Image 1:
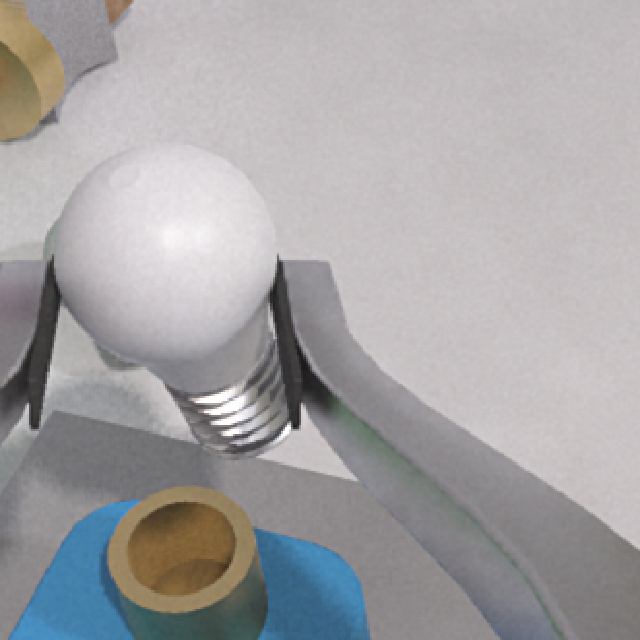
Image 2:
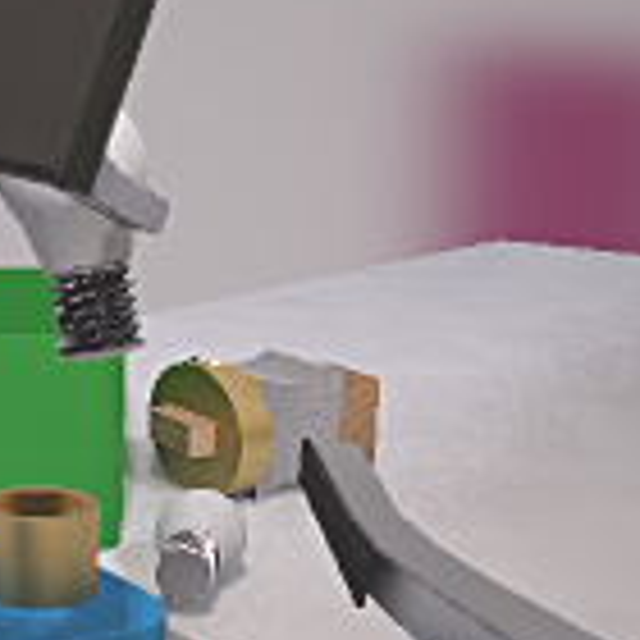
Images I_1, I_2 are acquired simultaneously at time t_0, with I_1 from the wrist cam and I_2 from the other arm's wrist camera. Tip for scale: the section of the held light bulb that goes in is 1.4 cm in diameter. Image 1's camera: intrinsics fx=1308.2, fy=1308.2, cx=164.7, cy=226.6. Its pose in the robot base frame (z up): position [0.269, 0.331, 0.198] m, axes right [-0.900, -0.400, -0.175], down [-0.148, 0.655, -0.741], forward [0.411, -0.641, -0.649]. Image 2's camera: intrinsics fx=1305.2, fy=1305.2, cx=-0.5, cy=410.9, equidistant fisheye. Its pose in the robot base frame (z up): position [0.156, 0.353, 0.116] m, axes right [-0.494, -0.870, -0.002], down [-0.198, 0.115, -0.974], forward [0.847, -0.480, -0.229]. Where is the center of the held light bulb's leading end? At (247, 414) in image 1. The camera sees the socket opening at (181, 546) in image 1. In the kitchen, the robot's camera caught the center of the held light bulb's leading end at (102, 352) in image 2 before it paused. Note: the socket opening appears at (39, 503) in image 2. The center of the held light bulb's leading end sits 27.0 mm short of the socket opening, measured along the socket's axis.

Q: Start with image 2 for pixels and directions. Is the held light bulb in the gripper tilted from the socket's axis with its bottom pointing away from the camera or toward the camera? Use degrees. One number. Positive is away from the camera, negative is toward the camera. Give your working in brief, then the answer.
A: If it were straight, the held light bulb would be seen about 79° from end-on
It's seen about 82° from end-on
Its top leans 82 - 79 = 3° away from the camera, so its bottom points toward the camera
So: -3

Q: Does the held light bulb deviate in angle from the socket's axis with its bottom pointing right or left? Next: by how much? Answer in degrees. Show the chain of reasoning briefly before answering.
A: Bottom at (102, 352)
20 mm back along its center line: (81, 224)
If it were straight, that would be at (103, 223)
The difference has a component of 22.3 px left
At about 6.55 px/mm, that's 22.3 / 6.55 = 3.4 mm
Its top leans asin(3.4 / 20) = 10° that way, so its bottom points right
So: Right, 10°

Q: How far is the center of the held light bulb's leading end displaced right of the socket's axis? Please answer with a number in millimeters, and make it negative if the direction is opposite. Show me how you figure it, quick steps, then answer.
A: Bottom at (102, 352), socket at (39, 503)
Gap along the axis ≈ 27.0 mm
Pushed straight in, it lands at (99, 518)
Its miss has a component of 60.3 px right
Scale that way ≈ 6.15 px/mm
Offset = 60.3 / 6.15 = 9.8 mm
So: 9.8

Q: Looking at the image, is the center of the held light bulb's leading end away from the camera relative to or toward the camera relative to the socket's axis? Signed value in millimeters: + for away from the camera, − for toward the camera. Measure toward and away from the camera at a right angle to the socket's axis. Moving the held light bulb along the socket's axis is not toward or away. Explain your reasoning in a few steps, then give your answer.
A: Image 2: bottom at (102, 352), socket at (39, 503)
Image 1: bottom at (247, 414), socket at (181, 546)
Let g be the gap along the axis, d the offset away from image 2's camera, and s the offset to the right in image 2
s ≈ 9.8 mm
In image 2 it looks 23.3 mm out along the axis: 0.96 g + 0.3 d - 0.01 s = 23.3
In image 1 it looks 12.6 mm out along the axis: 0.59 g + 0.76 d + 0.28 s = 12.6
Solving: g = 26.8 mm, d = -7.9 mm
So: -7.9

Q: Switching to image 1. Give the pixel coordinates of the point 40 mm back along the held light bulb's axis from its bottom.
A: (127, 181)

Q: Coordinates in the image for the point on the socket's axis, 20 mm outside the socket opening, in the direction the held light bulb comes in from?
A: (154, 453)

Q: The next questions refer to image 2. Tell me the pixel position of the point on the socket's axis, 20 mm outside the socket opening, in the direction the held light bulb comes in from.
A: (39, 385)

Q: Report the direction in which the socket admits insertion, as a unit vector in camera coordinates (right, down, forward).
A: [0.00, 0.97, 0.23]

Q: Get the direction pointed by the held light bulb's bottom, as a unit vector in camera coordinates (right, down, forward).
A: [0.17, 0.97, 0.16]

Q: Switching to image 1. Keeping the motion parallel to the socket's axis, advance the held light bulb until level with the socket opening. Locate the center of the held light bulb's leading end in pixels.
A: (274, 545)
